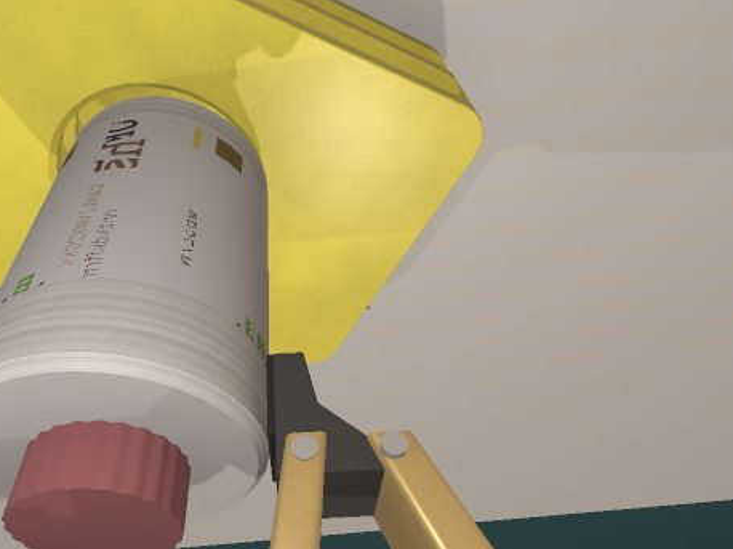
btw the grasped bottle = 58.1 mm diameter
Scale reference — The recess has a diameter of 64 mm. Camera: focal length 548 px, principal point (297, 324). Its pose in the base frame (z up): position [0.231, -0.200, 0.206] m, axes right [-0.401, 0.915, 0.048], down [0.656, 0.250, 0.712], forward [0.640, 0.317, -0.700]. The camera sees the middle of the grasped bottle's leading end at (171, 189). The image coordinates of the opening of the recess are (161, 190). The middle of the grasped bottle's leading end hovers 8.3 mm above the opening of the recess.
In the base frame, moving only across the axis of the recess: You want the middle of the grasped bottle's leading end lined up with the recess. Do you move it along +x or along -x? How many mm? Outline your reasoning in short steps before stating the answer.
Move right ≈ -2.9 mm, along [-0.06, 1.00, 0.00]
Move to the far side ≈ 6.9 mm, along [1.00, 0.06, 0.00]
x: -2.9 × -0.06 + 6.9 × 1.0 = 7.1 mm
Final answer: +x, 7.1 mm

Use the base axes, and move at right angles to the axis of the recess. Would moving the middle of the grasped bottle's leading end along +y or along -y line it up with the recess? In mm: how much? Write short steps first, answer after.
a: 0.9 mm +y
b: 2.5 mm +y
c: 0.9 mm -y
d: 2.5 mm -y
Move right ≈ -2.9 mm, along [-0.06, 1.00, 0.00]
Move to the far side ≈ 6.9 mm, along [1.00, 0.06, 0.00]
y: -2.9 × 1.0 + 6.9 × 0.06 = -2.5 mm
Final answer: d

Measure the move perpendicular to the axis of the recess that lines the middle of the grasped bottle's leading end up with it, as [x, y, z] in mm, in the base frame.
[7.1, -2.4, 0.0]

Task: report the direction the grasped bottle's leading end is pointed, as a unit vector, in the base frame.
[0.00, 0.01, -1.00]

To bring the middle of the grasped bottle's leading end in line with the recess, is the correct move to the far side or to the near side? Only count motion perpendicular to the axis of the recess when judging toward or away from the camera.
far side

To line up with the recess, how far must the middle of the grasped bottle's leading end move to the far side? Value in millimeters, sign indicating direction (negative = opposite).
6.9

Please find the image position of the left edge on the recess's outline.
(55, 161)

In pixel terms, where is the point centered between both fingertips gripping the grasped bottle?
(130, 389)

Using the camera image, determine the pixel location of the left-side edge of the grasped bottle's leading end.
(77, 163)

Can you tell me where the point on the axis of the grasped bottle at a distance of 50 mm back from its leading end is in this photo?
(146, 302)

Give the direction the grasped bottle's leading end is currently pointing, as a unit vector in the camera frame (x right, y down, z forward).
[-0.04, -0.71, 0.70]

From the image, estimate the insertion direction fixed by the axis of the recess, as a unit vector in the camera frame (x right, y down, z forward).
[-0.05, -0.71, 0.70]

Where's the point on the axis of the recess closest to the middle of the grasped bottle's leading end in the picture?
(157, 205)

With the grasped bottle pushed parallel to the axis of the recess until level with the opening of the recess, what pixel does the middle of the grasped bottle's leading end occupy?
(174, 174)

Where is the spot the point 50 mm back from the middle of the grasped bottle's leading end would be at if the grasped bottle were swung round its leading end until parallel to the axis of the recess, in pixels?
(147, 302)
